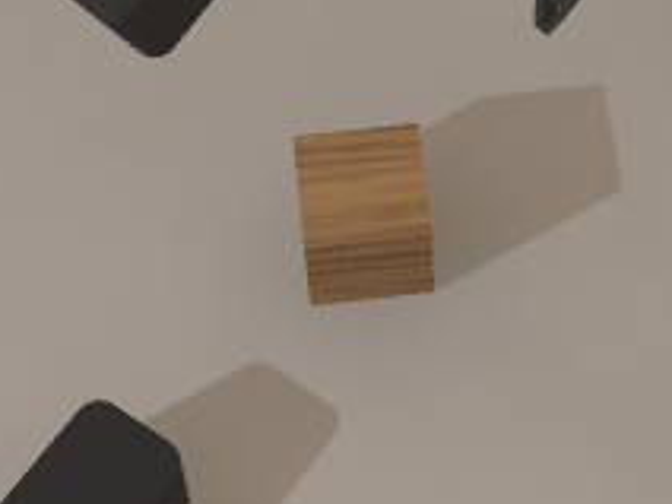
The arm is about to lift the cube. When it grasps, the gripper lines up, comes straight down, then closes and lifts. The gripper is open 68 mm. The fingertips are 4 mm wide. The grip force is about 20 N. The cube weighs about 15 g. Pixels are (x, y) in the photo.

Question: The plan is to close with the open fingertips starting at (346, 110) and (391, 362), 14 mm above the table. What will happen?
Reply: It's held firmly, and lifts cleanly.
